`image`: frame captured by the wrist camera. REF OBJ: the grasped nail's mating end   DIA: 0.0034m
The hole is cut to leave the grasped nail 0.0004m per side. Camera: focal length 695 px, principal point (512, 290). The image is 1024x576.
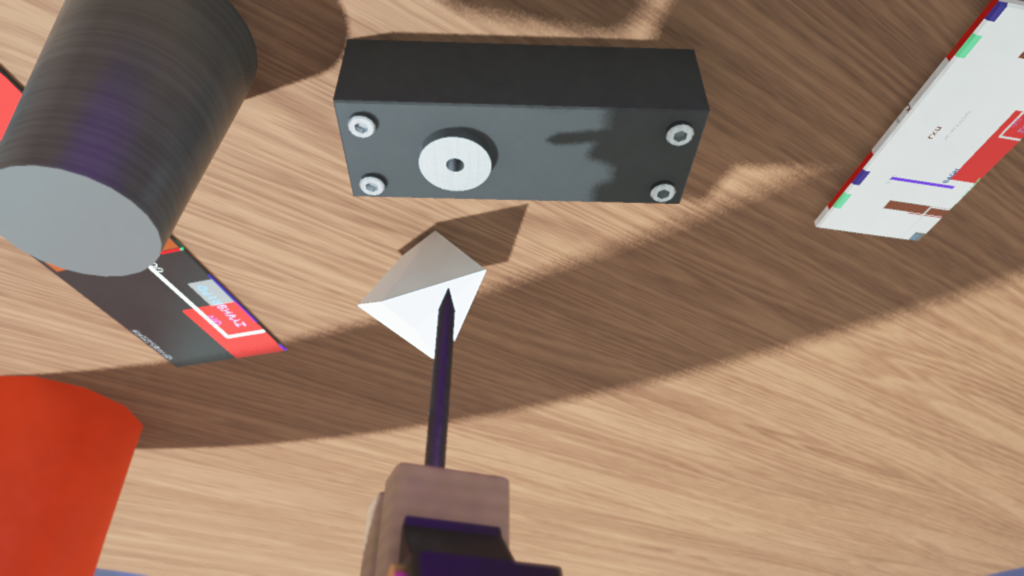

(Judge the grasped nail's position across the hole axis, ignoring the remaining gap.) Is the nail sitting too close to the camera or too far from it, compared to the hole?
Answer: Too close
